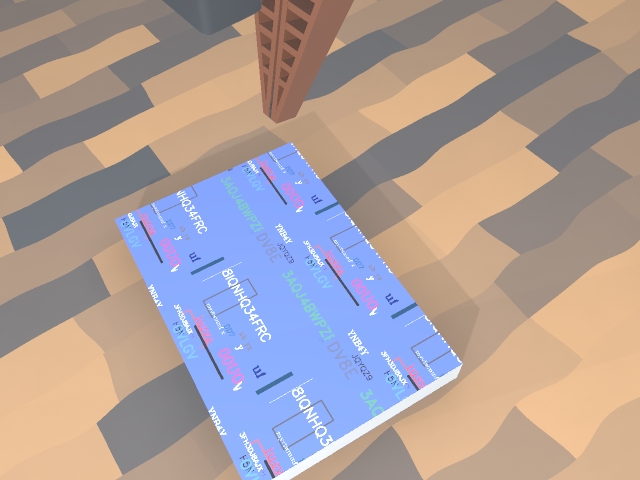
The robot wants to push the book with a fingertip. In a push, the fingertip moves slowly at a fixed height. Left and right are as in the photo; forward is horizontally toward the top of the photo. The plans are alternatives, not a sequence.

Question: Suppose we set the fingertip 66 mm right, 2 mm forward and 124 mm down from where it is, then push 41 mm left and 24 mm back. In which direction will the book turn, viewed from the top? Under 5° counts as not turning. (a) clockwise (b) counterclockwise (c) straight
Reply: c

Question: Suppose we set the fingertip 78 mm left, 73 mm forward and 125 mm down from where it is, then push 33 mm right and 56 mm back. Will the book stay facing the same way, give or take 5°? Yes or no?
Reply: Yes

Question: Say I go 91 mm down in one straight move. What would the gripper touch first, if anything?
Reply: Nothing

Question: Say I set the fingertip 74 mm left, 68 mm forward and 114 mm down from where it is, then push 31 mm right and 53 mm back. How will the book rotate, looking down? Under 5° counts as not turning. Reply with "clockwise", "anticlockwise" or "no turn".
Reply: no turn

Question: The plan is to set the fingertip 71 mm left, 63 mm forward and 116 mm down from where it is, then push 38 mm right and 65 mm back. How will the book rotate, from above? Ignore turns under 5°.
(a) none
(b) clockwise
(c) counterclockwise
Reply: a

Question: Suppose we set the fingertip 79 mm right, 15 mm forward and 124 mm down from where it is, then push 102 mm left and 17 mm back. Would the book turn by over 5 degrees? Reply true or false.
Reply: true

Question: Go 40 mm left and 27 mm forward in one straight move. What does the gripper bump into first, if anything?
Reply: Nothing

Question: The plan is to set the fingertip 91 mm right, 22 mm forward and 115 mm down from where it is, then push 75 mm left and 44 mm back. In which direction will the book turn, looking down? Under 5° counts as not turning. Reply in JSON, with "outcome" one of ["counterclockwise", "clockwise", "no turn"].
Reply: {"outcome": "no turn"}

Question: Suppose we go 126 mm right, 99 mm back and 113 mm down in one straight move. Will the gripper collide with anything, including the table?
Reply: No.

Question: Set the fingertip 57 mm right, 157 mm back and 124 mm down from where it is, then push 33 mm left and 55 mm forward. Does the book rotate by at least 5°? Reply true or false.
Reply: false

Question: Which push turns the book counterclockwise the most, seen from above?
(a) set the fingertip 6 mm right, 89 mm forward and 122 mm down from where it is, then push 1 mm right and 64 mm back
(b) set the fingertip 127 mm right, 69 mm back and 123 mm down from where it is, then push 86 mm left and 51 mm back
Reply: (a)
